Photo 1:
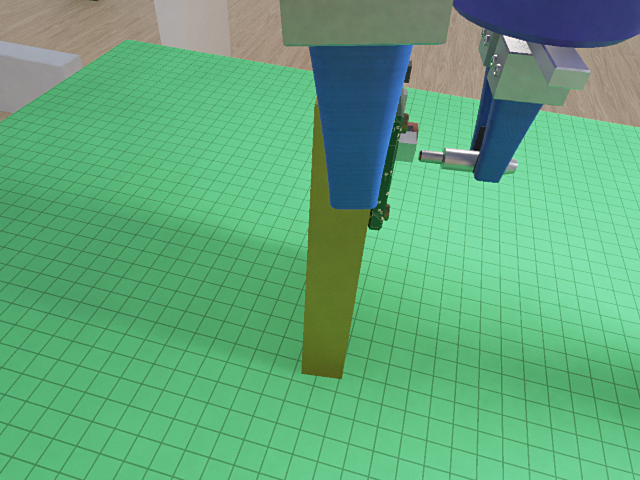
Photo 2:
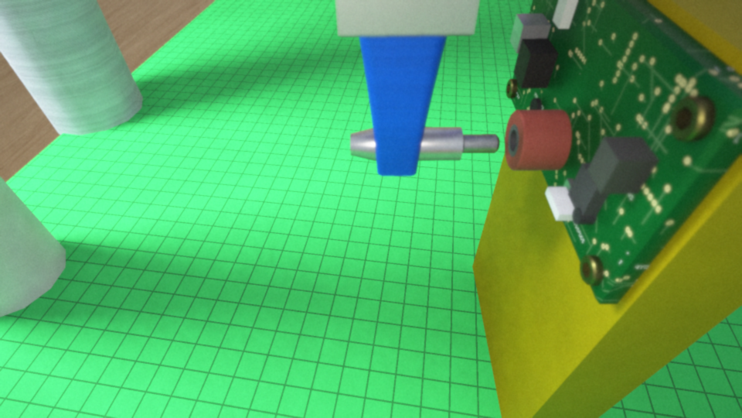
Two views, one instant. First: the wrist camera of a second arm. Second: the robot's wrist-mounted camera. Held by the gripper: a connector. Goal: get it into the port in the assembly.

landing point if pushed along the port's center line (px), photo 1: x=413, y=155
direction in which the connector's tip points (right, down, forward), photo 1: [-0.99, -0.12, 0.04]
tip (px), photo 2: x=497, y=143
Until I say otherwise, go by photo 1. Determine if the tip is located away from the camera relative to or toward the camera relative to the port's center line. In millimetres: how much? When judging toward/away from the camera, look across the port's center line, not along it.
toward, 1.5 mm
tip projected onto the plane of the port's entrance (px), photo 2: x=506, y=143
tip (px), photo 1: x=418, y=155
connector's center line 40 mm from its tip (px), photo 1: x=508, y=165
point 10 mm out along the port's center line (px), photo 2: x=476, y=140
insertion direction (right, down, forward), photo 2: [1.00, 0.00, -0.02]
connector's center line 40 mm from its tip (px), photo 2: x=360, y=144
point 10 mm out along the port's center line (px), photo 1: x=437, y=143
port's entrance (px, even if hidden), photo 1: x=415, y=141
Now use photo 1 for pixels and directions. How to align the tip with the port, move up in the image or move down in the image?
up
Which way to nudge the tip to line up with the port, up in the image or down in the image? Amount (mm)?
up, 6.1 mm
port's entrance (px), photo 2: x=513, y=140
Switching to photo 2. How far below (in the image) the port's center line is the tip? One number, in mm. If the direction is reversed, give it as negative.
+0.8
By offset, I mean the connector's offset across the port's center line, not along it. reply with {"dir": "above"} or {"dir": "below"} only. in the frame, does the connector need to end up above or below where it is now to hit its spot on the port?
{"dir": "above"}
